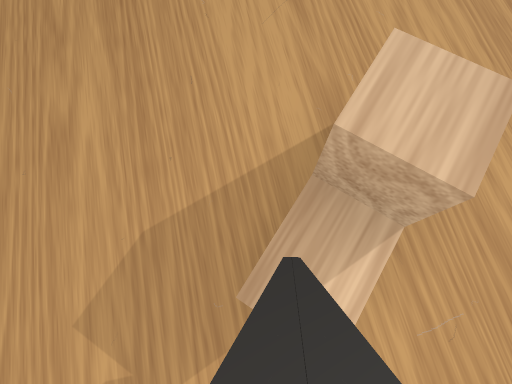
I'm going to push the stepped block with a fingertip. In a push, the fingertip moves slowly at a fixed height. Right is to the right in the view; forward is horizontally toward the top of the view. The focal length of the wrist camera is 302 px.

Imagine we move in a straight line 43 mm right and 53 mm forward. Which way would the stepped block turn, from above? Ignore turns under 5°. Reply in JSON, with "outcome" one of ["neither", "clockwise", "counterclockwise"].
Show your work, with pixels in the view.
The push goes from (290, 265) to (387, 137).
In the view, it goes mostly up.
The center of mass is at (379, 168). Projected to the push's height, it's at (391, 155).
The push's line passes left of the center of mass.
Pushing up, left of the center of mass, turns it clockwise.
Answer: {"outcome": "clockwise"}

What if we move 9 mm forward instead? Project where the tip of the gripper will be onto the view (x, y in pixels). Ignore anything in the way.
(289, 240)

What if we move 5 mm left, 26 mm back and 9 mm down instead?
(278, 337)

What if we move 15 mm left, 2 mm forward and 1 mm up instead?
(250, 259)

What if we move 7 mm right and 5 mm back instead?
(311, 280)

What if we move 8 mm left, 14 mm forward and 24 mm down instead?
(267, 238)
